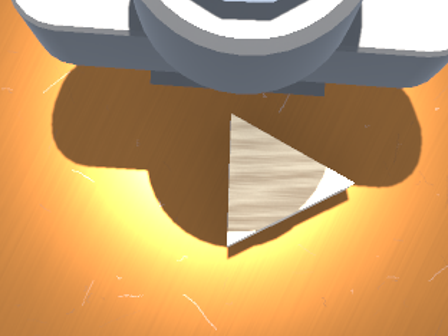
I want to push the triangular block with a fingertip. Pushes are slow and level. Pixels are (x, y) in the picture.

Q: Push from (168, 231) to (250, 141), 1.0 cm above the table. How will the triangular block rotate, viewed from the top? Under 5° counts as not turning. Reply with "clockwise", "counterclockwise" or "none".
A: clockwise
